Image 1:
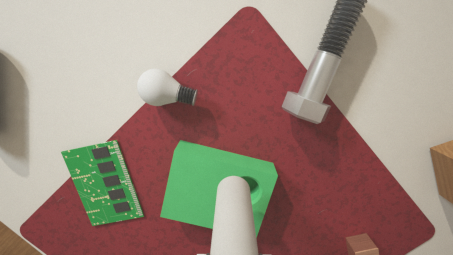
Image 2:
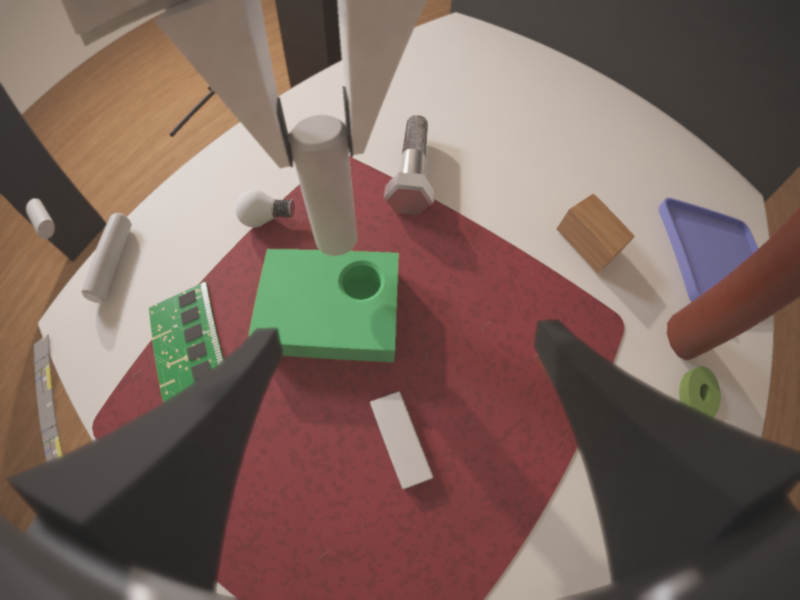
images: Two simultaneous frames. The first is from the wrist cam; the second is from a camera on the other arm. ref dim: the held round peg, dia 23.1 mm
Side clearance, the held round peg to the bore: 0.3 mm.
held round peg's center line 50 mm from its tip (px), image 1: (234, 238)
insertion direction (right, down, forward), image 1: [0.02, -0.28, 0.96]
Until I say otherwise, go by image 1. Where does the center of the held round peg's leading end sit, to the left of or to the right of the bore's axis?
left
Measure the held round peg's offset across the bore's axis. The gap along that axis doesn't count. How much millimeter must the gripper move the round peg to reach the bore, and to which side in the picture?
8.9 mm to the right
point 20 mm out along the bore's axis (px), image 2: (359, 262)
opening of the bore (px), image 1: (245, 191)
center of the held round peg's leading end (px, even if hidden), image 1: (233, 189)
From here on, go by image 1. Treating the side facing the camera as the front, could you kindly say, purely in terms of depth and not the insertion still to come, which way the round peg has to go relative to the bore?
Toward the back
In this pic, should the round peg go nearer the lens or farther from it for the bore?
Farther
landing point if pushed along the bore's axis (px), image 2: (341, 261)
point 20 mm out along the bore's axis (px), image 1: (246, 205)
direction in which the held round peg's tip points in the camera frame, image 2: [-0.04, 0.42, 0.91]
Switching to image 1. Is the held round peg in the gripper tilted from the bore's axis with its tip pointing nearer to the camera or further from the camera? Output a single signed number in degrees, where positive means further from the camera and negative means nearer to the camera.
0
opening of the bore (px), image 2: (361, 280)
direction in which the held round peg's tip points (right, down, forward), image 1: [0.02, -0.28, 0.96]
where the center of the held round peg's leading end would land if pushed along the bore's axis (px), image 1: (233, 174)
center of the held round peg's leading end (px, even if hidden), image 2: (336, 240)
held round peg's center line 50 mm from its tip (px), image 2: (325, 177)
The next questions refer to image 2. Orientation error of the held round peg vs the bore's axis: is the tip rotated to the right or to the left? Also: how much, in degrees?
0°
